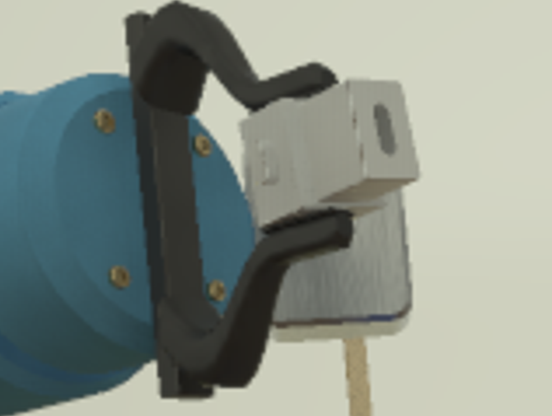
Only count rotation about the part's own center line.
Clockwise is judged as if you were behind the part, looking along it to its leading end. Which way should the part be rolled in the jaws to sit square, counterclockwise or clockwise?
counterclockwise

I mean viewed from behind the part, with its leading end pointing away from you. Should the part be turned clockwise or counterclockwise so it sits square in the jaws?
counterclockwise

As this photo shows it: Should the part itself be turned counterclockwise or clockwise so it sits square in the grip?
clockwise
